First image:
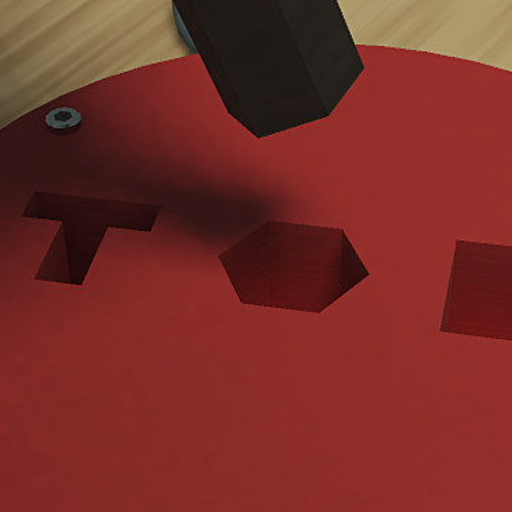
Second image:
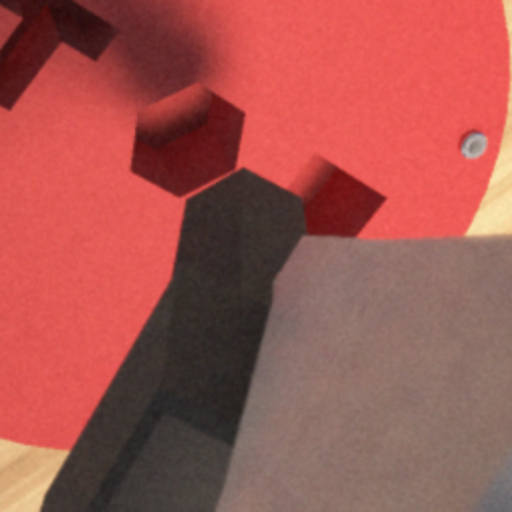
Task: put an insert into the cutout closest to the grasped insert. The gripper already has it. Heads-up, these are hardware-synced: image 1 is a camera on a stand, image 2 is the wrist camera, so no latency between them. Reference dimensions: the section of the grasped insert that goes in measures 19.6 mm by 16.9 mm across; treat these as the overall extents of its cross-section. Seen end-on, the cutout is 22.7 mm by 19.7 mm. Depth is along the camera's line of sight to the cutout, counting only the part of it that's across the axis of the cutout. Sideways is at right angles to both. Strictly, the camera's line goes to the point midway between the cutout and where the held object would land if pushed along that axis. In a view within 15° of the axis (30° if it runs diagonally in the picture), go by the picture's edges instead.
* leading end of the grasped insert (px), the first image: (295, 90)
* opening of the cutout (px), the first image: (293, 265)
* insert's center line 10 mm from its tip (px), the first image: (267, 29)
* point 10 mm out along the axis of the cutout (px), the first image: (293, 210)
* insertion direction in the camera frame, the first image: [0.04, 0.71, 0.70]
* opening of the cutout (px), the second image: (188, 141)
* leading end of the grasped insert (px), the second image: (244, 229)
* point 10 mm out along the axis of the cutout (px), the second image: (204, 169)
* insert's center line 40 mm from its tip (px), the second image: (240, 394)
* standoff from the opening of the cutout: 29.3 mm
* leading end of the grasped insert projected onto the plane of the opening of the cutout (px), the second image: (191, 137)
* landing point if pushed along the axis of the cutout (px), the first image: (293, 261)

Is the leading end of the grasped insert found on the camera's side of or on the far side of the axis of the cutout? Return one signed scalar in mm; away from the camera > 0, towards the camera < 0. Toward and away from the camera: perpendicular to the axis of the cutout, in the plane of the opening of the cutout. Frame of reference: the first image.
0.9

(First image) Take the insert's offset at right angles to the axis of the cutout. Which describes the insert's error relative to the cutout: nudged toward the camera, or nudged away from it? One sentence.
It's nudged away from the camera.

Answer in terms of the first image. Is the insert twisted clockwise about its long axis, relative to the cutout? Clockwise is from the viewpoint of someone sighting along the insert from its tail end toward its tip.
no

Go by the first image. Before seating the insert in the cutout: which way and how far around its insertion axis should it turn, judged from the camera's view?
clockwise 9°

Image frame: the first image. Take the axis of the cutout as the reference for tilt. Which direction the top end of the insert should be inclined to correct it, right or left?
It should be inclined to the right.

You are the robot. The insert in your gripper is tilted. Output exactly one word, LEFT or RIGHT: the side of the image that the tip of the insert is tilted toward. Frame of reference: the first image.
RIGHT
